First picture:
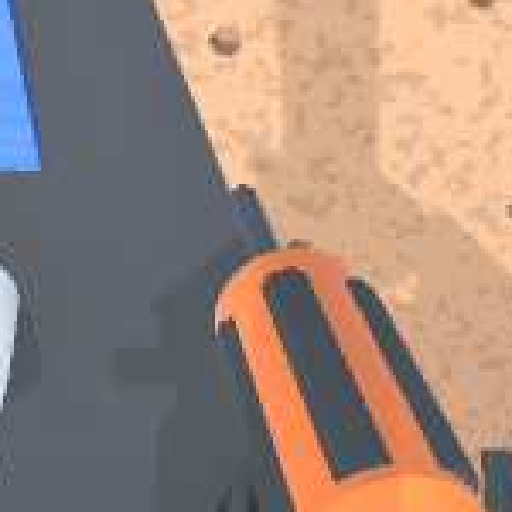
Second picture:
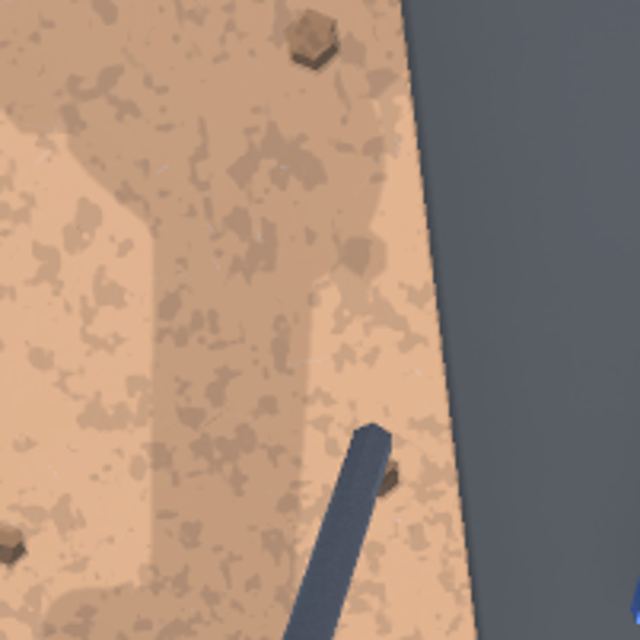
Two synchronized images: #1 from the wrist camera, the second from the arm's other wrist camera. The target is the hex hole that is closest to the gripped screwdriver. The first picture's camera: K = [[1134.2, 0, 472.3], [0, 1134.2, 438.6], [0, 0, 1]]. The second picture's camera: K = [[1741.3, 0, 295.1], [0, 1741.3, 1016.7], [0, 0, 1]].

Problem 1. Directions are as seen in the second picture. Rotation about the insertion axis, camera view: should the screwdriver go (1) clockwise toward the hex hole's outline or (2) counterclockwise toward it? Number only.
2
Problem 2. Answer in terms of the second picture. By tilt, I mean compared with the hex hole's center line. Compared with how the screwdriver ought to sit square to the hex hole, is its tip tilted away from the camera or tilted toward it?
Toward it
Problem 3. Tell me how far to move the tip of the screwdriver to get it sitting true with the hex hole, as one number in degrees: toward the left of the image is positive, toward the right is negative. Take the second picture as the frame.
17.0°
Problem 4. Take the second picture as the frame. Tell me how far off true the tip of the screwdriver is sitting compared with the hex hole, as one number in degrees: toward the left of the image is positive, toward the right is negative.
-17.0°
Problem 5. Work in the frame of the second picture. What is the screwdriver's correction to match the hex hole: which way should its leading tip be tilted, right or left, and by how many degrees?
Left, 17.0 degrees
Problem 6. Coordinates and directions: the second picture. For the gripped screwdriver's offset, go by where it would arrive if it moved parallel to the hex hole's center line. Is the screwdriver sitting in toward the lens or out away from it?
in
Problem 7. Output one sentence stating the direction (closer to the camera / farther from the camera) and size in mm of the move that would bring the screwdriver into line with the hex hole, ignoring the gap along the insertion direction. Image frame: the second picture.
Move it 13.1 mm farther from the camera.
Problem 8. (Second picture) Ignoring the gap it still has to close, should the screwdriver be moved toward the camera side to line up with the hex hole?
No
